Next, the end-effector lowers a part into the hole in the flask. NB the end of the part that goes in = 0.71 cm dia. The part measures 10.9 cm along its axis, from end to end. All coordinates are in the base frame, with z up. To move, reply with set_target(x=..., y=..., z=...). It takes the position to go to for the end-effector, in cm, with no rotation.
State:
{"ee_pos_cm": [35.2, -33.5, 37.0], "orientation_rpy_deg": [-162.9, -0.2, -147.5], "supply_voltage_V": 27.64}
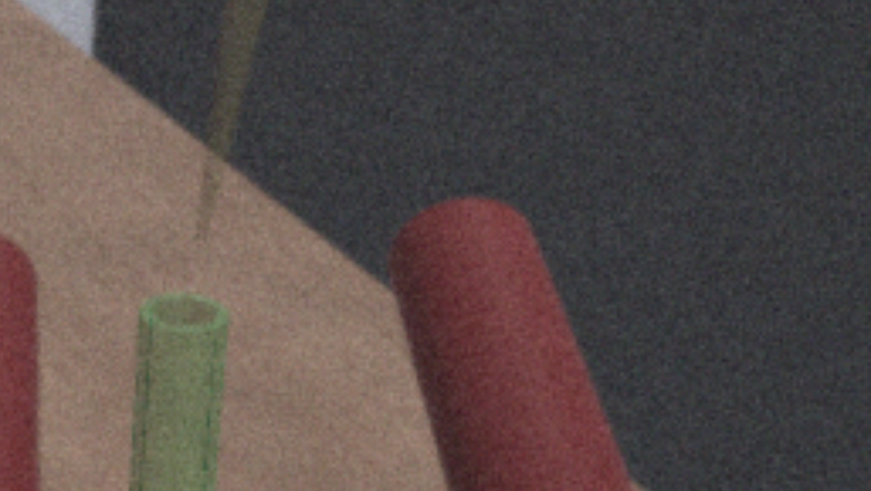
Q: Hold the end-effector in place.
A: set_target(x=35.2, y=-33.5, z=37.0)
